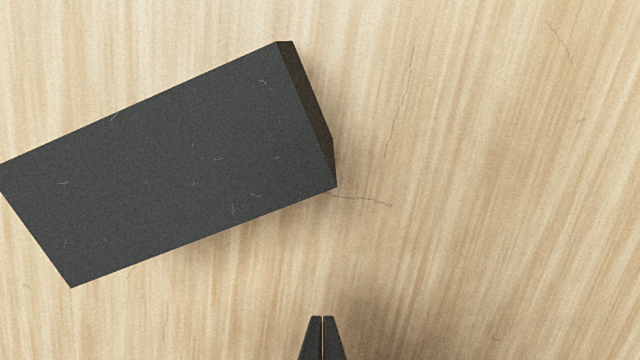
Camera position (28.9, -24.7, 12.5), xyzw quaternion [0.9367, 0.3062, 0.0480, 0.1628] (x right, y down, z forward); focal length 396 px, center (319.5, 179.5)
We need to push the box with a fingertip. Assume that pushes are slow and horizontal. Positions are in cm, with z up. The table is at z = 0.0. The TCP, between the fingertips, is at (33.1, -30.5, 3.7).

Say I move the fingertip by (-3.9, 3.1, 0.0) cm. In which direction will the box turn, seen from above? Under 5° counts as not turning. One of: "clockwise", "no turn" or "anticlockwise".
anticlockwise

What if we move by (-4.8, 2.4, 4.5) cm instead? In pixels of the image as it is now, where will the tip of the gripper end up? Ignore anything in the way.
(120, 251)
